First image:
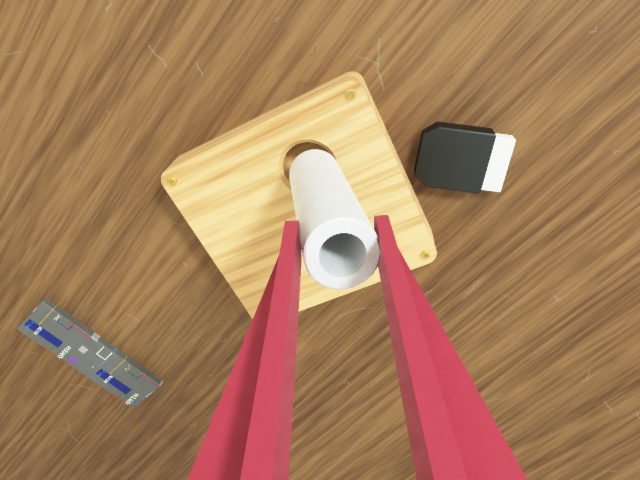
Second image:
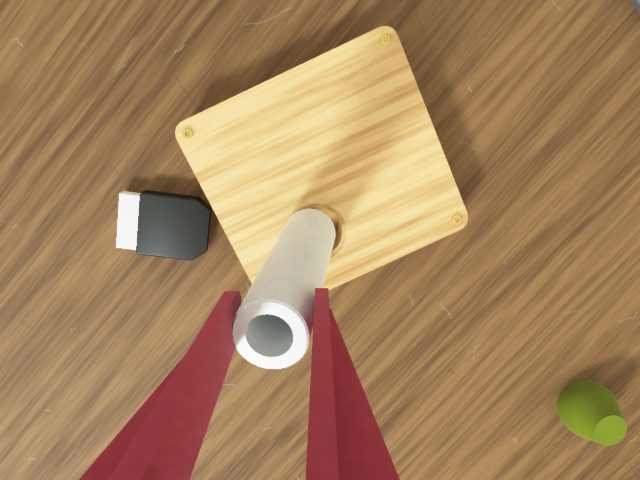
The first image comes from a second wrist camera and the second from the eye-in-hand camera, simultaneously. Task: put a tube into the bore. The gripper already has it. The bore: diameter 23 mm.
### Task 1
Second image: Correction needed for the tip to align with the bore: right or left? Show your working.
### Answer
Tip at (310, 233), bore at (317, 233)
Gap along the axis ≈ 4.8 mm
Pushed straight in, it lands at (309, 230)
Its miss has a component of 7.5 px left
Scale that way ≈ 2.24 px/mm
Offset = 7.5 / 2.24 = 3.3 mm
Answer: Right
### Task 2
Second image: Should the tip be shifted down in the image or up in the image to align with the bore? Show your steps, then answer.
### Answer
Tip at (310, 233), bore at (317, 233)
Gap along the axis ≈ 4.8 mm
Pushed straight in, it lands at (309, 230)
Its miss has a component of 2.5 px up in the image
Scale that way ≈ 2.19 px/mm
Offset = 2.5 / 2.19 = 1.1 mm
Answer: Down
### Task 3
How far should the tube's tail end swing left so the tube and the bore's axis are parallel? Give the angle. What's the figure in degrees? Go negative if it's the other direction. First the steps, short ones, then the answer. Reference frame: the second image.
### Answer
Tip at (310, 233)
50 mm back along its center line: (291, 279)
If it were straight, that would be at (317, 265)
The difference has a component of 25.5 px left
At about 2.89 px/mm, that's 25.5 / 2.89 = 8.8 mm
Its tail end leans asin(8.8 / 50) = 10° that way, so its tip points right
Answer: -10
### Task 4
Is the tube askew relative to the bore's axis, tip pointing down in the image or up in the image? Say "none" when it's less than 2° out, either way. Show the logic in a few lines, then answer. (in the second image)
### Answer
Tip at (310, 233)
50 mm back along its center line: (291, 279)
If it were straight, that would be at (317, 265)
The difference has a component of 14.9 px down in the image
At about 2.77 px/mm, that's 14.9 / 2.77 = 5.4 mm
Its tail end leans asin(5.4 / 50) = 6° that way, so its tip points up in the image
Answer: Up
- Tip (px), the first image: (314, 174)
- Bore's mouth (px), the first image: (308, 168)
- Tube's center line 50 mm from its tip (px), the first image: (327, 211)
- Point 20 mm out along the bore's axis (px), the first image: (303, 185)
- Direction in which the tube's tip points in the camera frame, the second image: [0.11, -0.34, 0.94]
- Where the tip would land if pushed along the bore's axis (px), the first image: (315, 170)
